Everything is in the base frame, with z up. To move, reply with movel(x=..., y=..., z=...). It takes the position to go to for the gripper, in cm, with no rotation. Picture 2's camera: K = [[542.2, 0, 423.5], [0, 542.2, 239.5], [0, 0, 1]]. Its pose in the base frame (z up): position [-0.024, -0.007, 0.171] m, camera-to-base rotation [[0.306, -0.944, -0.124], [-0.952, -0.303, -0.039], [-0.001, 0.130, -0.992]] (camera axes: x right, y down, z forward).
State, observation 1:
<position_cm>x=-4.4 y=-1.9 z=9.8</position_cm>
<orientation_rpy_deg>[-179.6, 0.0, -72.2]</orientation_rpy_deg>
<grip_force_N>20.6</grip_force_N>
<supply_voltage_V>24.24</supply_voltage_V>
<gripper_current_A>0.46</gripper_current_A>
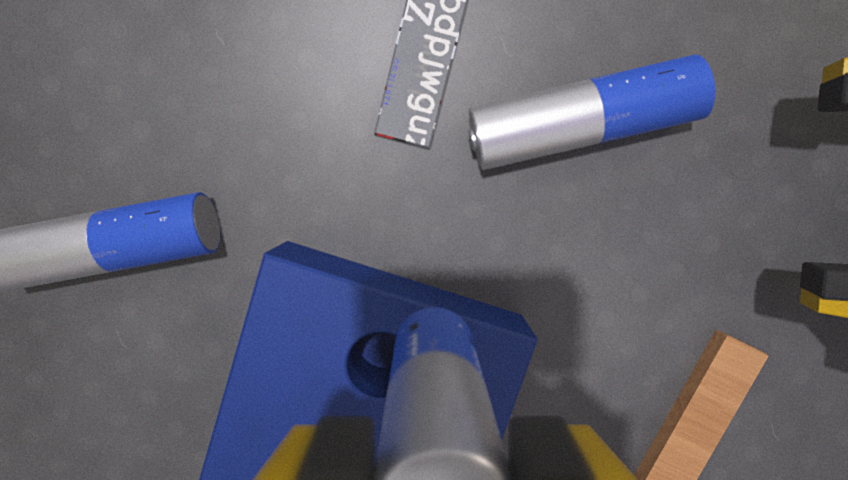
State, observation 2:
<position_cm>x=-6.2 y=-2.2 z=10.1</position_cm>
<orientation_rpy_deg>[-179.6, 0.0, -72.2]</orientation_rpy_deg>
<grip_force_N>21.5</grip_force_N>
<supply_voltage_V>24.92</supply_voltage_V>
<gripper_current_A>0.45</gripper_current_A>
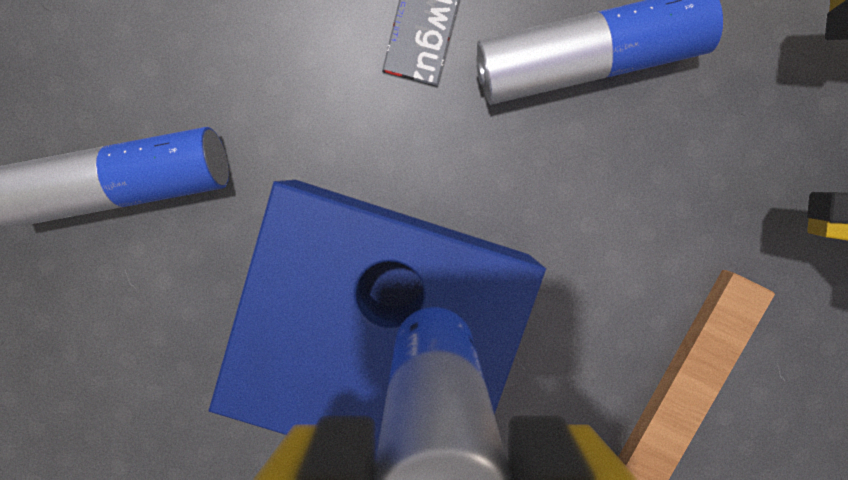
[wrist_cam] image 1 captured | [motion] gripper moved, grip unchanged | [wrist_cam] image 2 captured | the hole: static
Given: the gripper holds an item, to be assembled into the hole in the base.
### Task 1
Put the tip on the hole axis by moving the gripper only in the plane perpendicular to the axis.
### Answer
movel(x=-5.9, y=-0.9, z=10.1)
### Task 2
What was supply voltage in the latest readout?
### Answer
24.92 V
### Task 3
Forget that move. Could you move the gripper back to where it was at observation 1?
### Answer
movel(x=-4.4, y=-1.9, z=9.8)
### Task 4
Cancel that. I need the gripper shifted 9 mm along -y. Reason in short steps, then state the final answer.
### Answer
Now at x=-6.2 y=-2.2 z=10.1
Move by x=0.0 y=-0.9 z=0.0
x: -6.2 + 0.0 = -6.2
y: -2.2 - 0.9 = -3.1
z: 10.1 + 0.0 = 10.1
Answer: movel(x=-6.2, y=-3.1, z=10.1)
